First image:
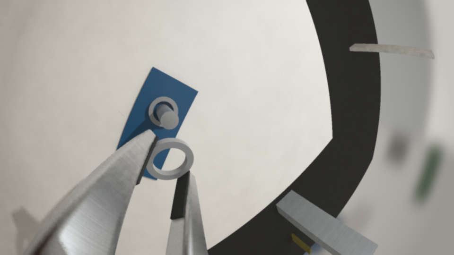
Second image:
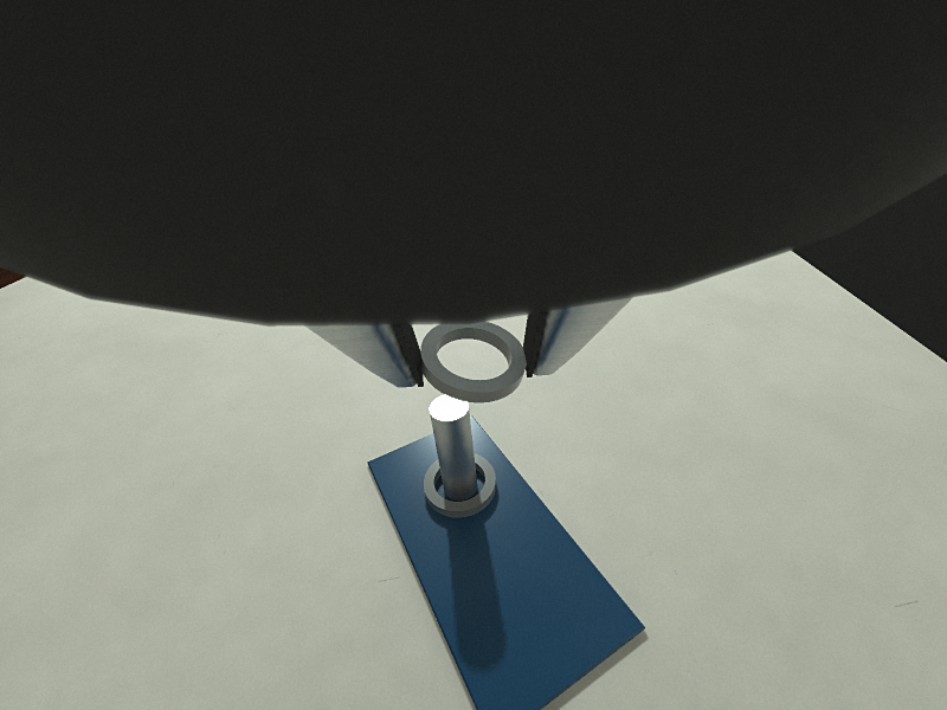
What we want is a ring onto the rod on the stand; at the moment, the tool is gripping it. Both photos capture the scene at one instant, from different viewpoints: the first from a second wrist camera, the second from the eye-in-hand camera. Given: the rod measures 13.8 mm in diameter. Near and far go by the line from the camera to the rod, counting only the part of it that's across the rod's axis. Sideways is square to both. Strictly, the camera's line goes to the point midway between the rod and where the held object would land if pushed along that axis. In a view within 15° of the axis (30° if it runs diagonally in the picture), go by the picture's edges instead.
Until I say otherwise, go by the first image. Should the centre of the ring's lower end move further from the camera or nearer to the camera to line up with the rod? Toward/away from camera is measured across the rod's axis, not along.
nearer
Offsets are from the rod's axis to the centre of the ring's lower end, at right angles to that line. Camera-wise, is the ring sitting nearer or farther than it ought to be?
farther
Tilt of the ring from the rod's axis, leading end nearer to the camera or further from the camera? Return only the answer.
nearer
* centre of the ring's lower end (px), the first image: (168, 158)
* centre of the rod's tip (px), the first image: (169, 120)
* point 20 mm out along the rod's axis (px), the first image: (174, 127)
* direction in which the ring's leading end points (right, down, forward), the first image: [-0.45, -0.48, 0.76]
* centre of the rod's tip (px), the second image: (449, 407)
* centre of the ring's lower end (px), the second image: (472, 363)
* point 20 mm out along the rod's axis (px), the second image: (442, 360)
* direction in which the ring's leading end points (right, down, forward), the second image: [-0.14, 0.72, 0.68]
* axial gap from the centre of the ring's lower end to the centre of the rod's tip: 28.8 mm
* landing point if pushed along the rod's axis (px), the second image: (479, 435)
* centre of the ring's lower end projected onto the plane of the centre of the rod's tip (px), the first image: (162, 142)
